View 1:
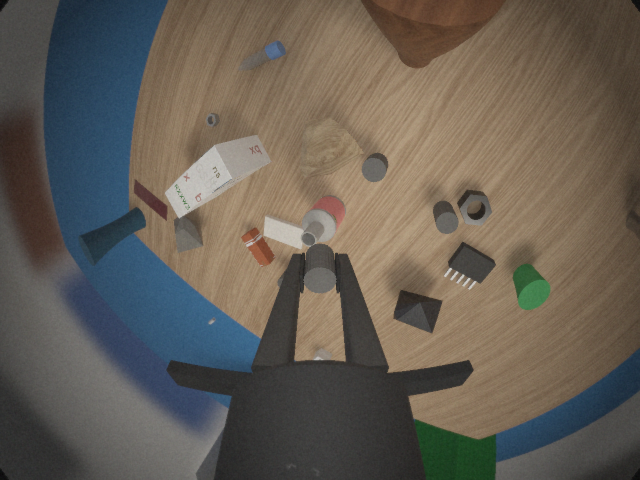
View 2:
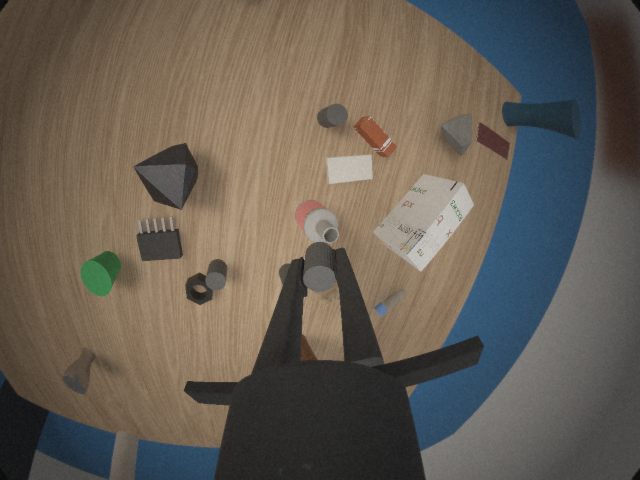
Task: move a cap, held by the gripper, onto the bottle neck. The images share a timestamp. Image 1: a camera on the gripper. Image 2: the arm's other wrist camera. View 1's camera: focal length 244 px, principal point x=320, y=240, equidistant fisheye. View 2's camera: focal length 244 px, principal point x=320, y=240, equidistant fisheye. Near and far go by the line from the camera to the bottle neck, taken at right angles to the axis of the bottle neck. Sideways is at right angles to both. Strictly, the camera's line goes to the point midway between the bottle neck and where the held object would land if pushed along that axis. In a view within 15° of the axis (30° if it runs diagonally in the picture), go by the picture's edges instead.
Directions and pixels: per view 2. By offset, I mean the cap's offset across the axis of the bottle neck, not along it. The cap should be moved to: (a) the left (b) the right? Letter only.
b

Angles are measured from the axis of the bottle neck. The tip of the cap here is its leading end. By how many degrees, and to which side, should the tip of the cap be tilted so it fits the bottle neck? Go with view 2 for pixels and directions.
17° to the left

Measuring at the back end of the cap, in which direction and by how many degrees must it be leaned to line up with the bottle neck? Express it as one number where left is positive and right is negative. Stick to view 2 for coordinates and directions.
-17°

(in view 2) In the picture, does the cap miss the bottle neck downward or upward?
It misses downward in the picture.

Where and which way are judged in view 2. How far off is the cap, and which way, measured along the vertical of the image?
5 mm toward the bottom

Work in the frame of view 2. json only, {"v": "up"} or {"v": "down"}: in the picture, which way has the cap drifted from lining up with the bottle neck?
{"v": "down"}

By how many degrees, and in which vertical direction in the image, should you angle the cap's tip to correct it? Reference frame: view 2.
7° down

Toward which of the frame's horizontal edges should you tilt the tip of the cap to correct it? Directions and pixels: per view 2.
Toward the bottom edge
